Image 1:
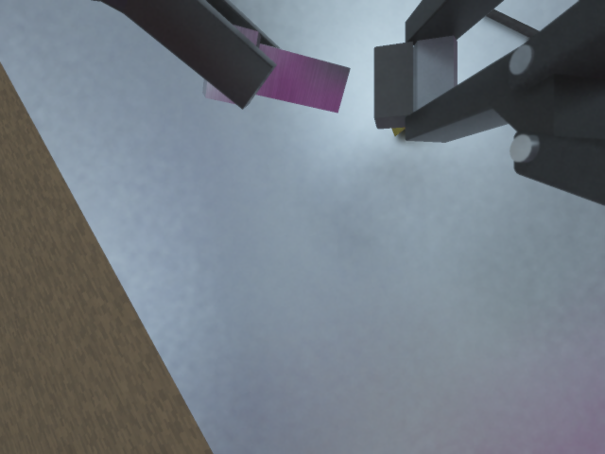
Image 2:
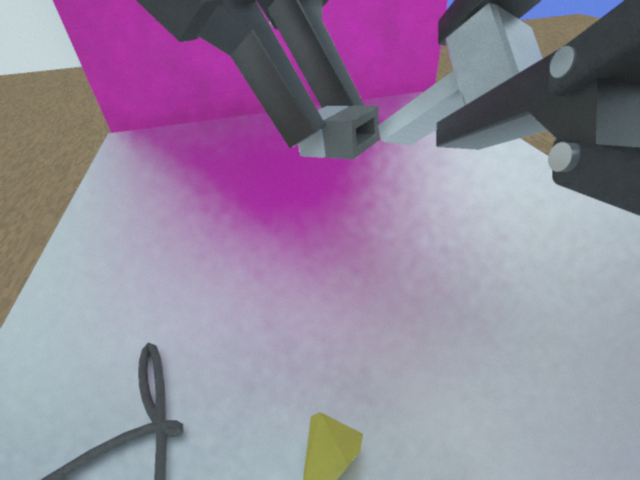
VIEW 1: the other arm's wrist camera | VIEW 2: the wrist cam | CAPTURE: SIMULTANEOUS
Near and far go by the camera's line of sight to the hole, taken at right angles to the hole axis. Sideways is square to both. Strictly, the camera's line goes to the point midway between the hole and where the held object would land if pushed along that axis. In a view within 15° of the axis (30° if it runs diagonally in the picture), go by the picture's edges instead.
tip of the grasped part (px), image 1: (341, 89)
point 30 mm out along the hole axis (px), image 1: (288, 99)
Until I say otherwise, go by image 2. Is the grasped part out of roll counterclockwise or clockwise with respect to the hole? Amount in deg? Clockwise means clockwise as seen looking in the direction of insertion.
28° clockwise
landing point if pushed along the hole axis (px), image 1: (375, 86)
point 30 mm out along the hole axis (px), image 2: (452, 133)
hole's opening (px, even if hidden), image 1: (375, 90)
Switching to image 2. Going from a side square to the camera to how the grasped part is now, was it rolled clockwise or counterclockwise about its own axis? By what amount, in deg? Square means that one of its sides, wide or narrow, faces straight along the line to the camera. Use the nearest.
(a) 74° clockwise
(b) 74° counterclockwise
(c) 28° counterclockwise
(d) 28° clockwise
d
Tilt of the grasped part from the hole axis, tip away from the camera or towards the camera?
away
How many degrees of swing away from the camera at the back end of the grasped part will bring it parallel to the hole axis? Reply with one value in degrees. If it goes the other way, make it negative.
18
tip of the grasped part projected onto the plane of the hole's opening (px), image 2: (364, 135)
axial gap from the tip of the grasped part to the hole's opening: 11.2 mm
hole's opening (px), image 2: (366, 131)
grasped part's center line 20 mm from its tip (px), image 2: (443, 103)
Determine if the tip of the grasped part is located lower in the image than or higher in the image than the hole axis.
lower
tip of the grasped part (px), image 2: (394, 136)
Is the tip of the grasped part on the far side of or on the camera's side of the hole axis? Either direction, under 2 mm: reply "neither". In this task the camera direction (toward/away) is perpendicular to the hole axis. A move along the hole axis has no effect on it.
neither
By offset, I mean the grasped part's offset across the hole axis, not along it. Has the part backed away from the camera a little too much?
No
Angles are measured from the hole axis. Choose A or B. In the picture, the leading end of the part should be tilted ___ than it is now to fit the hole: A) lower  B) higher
B
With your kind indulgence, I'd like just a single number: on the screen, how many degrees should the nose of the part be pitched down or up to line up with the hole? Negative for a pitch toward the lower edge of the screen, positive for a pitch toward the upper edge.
+29°
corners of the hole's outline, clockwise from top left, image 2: (356, 128), (375, 117), (376, 134), (357, 146)
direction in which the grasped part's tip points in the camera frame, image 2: [-0.57, 0.26, 0.78]
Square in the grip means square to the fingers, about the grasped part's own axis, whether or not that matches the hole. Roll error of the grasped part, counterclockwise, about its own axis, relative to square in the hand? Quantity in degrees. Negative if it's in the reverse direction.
4
